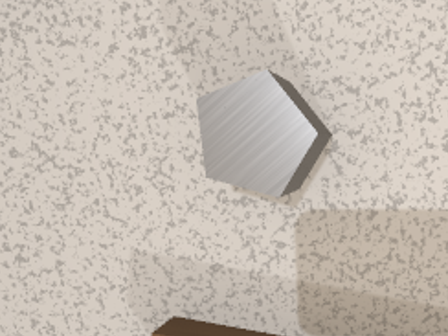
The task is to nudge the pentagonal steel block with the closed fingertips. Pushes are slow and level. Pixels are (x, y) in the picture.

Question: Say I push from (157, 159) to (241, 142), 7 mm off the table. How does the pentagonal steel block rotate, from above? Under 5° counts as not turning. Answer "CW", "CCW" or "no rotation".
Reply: no rotation
